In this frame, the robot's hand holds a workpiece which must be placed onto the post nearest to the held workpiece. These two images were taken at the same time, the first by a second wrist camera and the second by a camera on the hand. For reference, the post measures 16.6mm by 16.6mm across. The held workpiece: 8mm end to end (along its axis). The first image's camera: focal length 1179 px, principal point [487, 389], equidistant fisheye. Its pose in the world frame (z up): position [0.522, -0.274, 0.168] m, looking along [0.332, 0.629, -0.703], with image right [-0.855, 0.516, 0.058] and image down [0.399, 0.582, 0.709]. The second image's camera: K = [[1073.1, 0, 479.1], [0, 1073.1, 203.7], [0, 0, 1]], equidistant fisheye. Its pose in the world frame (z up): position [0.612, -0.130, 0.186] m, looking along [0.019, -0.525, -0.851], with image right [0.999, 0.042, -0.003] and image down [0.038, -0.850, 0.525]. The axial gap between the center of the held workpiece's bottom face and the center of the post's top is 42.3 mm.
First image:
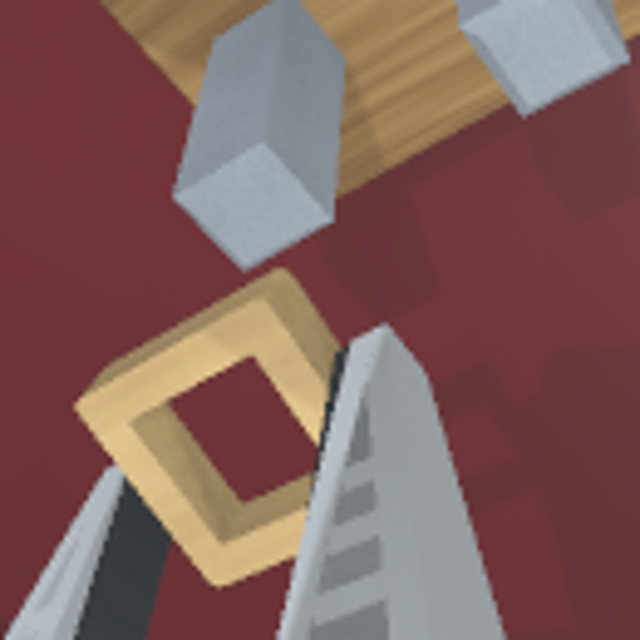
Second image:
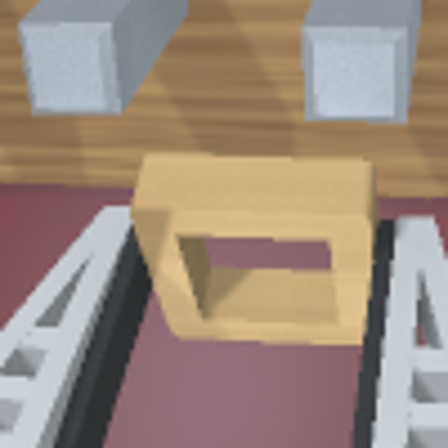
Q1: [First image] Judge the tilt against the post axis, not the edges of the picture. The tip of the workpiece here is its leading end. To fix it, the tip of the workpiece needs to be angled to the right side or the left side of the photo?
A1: It needs to be angled to the left side.

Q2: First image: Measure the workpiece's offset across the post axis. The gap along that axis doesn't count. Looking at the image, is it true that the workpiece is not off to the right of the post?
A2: No

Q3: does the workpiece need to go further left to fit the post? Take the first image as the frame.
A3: yes

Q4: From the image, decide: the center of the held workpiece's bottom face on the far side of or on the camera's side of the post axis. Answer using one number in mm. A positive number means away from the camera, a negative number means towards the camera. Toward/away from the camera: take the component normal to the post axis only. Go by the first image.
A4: -4.7

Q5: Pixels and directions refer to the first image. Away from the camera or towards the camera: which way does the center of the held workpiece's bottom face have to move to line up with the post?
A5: away

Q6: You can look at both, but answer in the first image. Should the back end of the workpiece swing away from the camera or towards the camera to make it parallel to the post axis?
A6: away

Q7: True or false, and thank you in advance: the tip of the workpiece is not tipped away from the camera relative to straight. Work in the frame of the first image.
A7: False
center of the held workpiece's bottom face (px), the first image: [257, 416]
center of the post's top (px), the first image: [251, 217]
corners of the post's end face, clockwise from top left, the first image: [189, 209], [259, 166], [313, 226], [244, 265]
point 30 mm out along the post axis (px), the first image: [229, 365]
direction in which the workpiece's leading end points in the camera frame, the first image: [0.12, -0.47, 0.87]
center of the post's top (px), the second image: [353, 80]
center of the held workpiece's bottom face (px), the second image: [269, 227]
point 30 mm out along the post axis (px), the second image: [330, 176]
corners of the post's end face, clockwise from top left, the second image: [313, 42], [393, 45], [393, 117], [315, 115]
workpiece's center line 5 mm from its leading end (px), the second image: [264, 260]
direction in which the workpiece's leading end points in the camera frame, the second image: [0.01, -0.78, 0.62]
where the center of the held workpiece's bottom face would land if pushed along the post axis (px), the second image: [315, 82]
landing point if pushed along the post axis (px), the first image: [283, 195]

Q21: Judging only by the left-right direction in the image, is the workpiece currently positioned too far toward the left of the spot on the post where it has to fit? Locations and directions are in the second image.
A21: Yes

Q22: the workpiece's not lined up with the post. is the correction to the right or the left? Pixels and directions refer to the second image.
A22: to the right
